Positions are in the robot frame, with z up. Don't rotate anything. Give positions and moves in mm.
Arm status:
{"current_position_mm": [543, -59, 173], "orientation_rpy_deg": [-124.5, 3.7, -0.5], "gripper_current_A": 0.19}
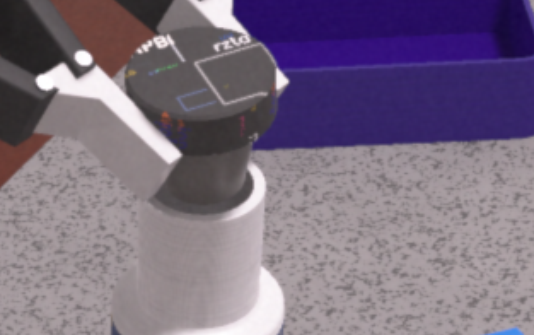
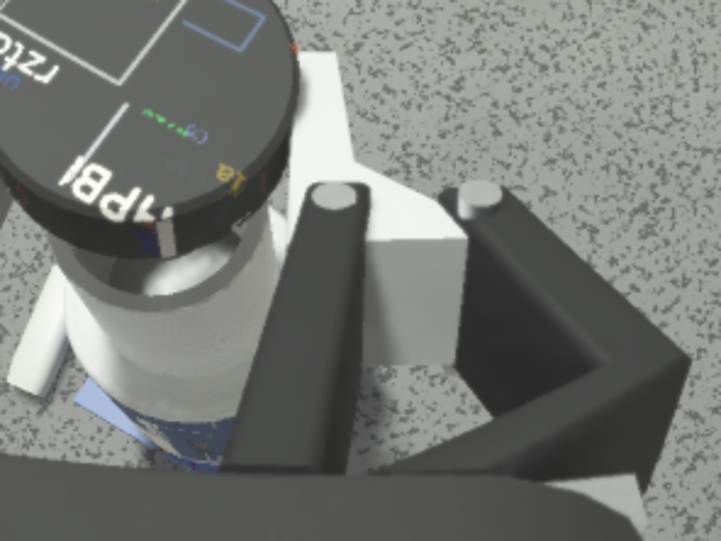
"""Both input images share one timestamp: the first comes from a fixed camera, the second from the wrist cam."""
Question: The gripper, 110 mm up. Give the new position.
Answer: [543, -59, 283]
